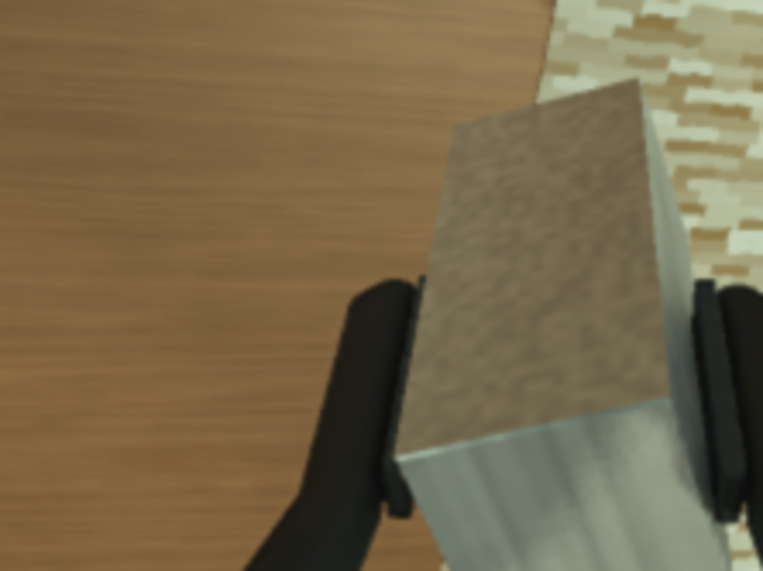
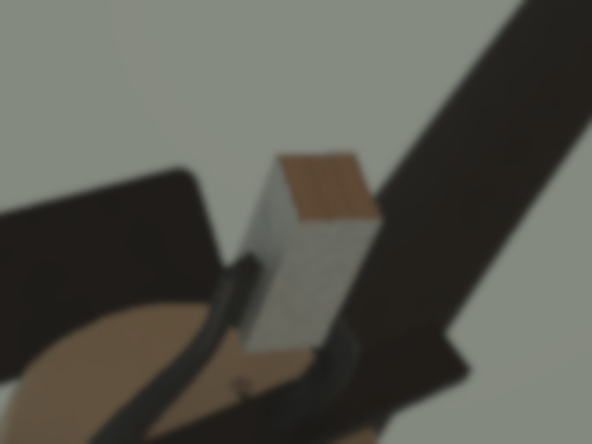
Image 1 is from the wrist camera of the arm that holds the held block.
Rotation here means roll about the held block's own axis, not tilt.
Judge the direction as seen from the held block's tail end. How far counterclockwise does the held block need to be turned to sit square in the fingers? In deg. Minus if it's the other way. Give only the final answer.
-17

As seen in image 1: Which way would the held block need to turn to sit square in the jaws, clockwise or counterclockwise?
Clockwise

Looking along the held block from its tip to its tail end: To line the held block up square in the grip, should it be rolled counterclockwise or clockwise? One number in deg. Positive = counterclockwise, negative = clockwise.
+17

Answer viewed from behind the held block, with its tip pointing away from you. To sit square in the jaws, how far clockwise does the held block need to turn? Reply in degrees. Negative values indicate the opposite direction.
+17
